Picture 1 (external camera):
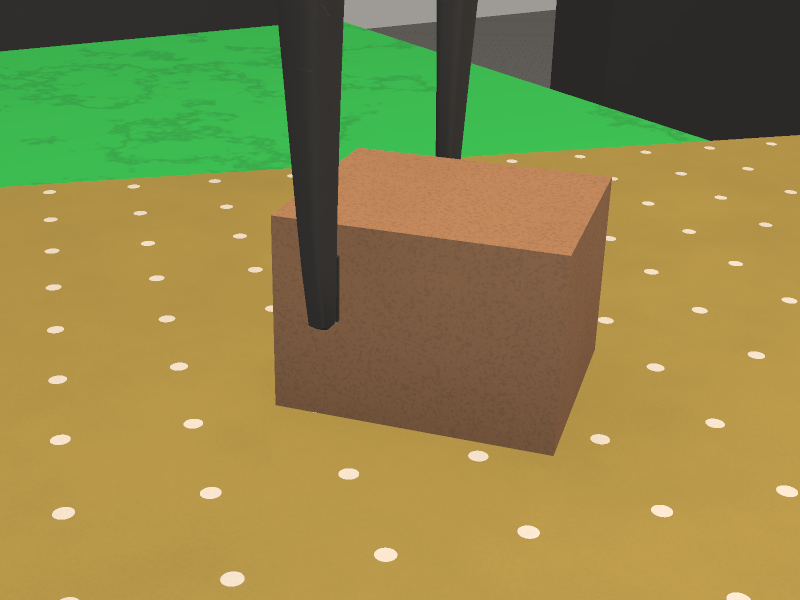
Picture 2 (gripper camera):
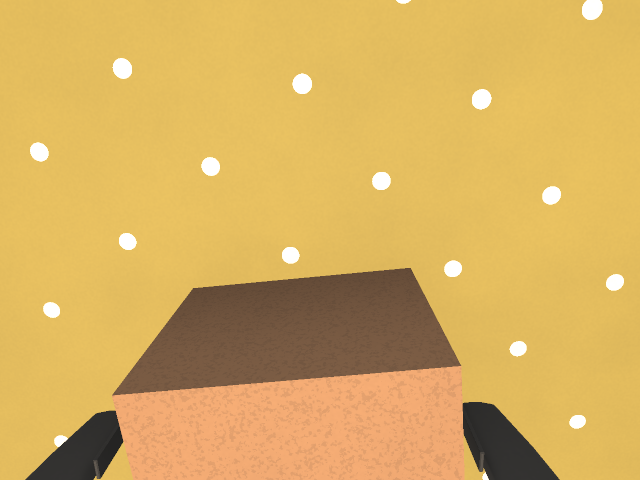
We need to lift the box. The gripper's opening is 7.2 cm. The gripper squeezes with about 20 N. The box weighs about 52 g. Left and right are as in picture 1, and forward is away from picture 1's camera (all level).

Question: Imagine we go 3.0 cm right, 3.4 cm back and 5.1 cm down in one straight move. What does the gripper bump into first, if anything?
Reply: The box
